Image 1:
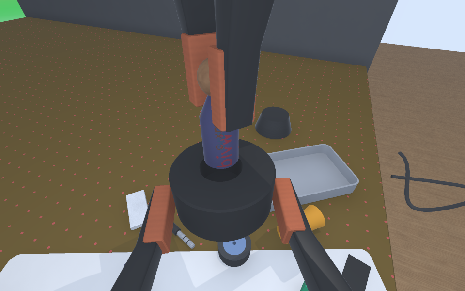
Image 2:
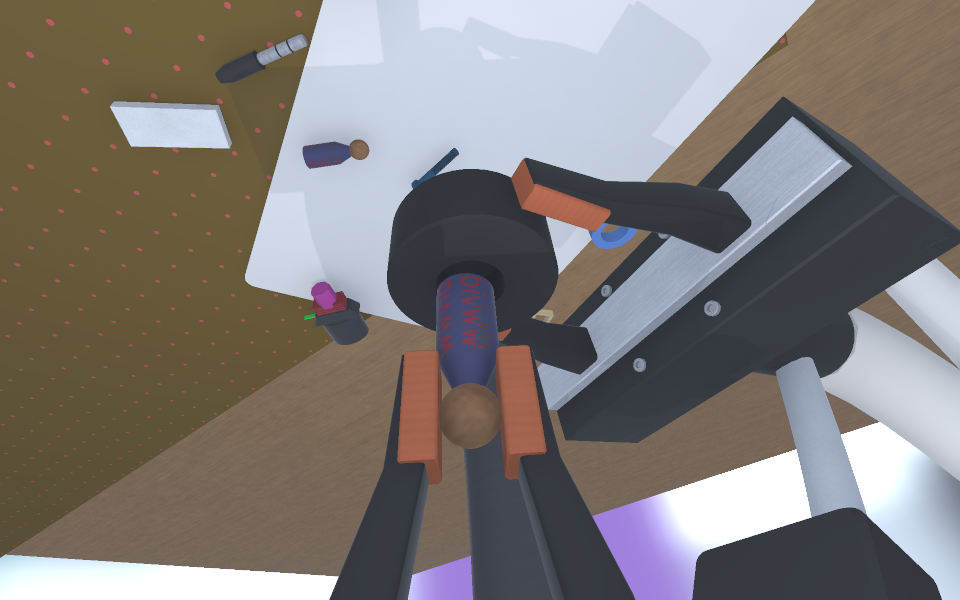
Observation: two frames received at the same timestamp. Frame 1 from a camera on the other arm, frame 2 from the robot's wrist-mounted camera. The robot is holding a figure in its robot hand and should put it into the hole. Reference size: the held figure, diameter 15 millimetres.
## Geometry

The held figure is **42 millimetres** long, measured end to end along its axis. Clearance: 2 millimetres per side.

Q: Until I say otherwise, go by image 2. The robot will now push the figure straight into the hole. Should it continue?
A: Yes. It's lined up and straight, so slide it straight in.

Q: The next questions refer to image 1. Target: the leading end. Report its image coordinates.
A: (221,158)

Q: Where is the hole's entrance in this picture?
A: (221,165)

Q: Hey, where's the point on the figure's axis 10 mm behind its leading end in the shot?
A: (220,139)

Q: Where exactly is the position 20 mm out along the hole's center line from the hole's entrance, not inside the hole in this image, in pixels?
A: (218,127)

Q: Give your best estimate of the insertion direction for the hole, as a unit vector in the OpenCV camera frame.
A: [0.00, 0.79, 0.61]

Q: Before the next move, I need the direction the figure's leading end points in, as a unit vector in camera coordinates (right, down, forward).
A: [0.00, 0.80, 0.60]

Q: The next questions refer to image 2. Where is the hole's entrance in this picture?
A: (470,286)

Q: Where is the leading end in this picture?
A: (465,292)

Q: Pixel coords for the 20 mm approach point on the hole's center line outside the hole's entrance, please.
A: (474,346)

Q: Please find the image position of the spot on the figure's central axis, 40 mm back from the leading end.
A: (471,434)

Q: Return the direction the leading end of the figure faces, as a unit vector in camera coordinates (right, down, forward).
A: [-0.06, -0.74, 0.67]

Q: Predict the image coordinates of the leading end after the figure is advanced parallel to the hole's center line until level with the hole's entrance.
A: (464,283)

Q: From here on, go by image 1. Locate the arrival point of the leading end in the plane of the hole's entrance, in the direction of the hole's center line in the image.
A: (221,163)

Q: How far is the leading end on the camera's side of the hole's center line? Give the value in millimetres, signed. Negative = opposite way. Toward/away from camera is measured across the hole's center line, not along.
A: -1.8

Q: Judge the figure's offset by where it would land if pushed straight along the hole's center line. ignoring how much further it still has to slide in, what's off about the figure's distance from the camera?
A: it's too far
